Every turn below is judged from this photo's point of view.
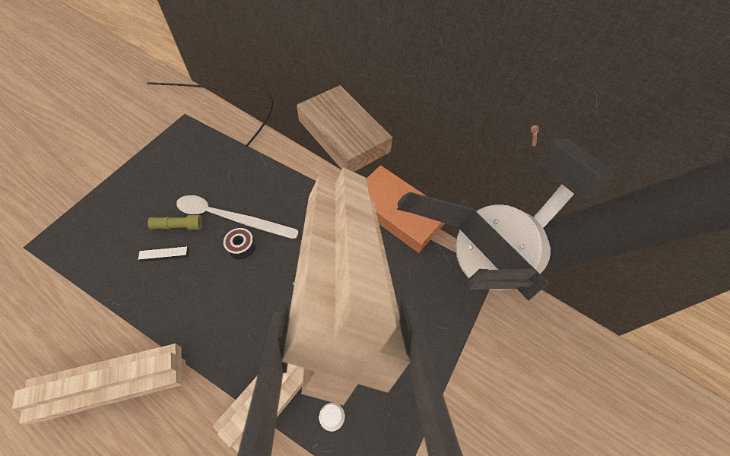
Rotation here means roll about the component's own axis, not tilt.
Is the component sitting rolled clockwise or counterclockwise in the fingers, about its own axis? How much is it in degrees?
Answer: 27° clockwise

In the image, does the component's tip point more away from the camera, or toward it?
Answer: Away

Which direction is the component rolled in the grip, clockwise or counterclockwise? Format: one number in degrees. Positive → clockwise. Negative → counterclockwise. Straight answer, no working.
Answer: 27
